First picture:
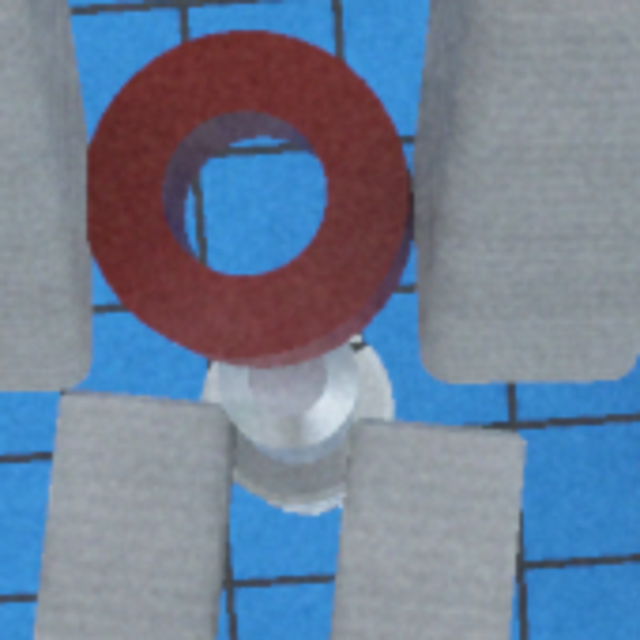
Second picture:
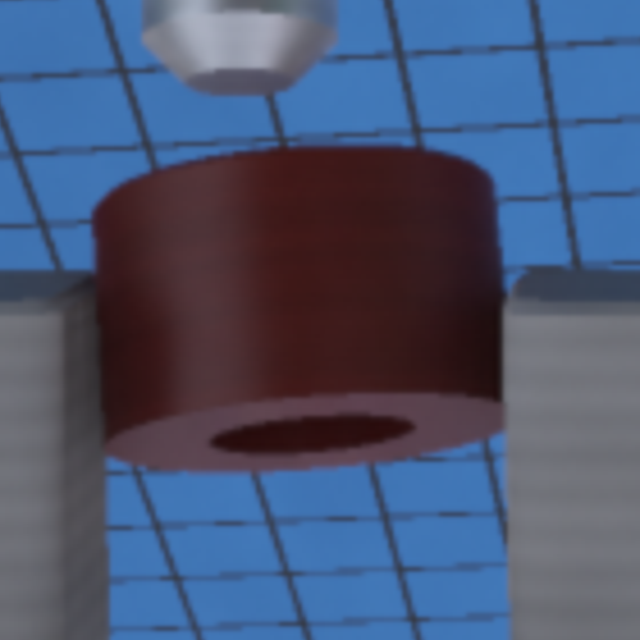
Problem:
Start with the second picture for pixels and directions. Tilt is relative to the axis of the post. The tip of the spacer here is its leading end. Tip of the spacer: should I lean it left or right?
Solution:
Right.

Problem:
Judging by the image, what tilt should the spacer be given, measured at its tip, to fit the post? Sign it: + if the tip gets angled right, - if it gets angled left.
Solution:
3.9°

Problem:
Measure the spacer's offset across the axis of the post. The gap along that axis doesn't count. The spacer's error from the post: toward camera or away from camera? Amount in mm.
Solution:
Away from camera, 8.4 mm.

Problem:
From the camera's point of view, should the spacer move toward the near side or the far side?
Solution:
Toward the near side.

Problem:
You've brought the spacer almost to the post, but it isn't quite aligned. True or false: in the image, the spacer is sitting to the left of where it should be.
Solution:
False
